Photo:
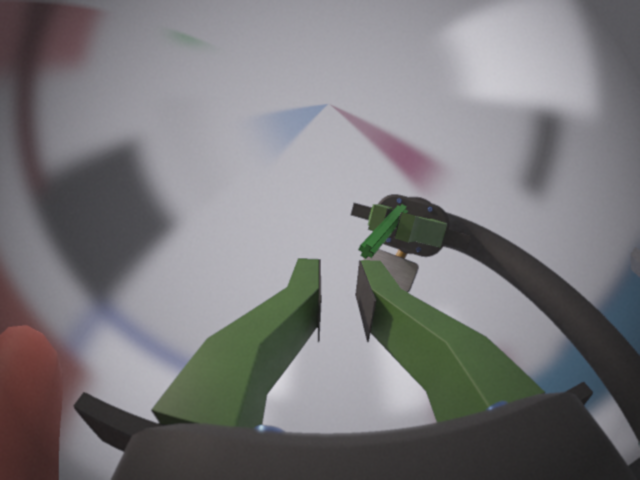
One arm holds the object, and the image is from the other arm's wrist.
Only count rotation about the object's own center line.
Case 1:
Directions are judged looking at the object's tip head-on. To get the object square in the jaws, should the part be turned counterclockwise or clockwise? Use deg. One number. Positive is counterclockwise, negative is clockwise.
14.5
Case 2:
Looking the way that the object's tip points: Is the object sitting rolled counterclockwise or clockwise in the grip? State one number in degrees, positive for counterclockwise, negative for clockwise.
14.5
